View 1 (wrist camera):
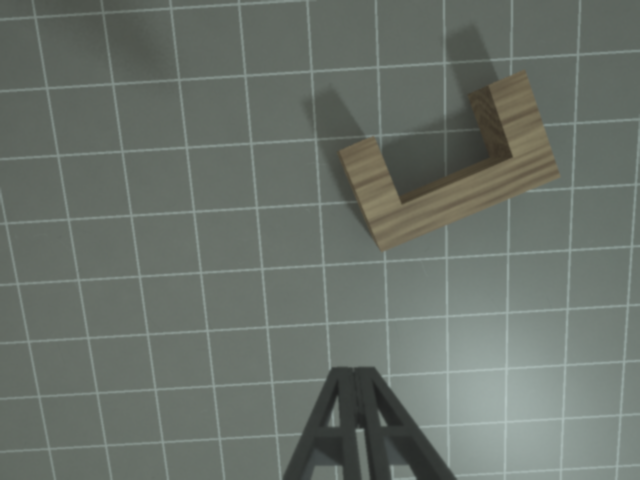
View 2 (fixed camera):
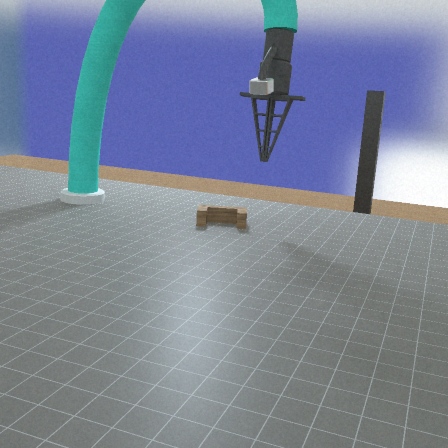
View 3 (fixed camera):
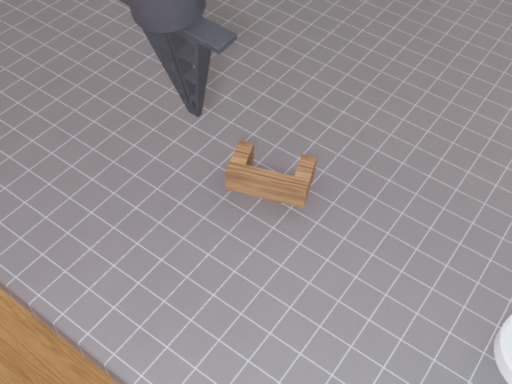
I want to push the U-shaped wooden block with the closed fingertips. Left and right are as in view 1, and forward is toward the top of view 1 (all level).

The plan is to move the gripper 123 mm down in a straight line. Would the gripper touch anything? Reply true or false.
true
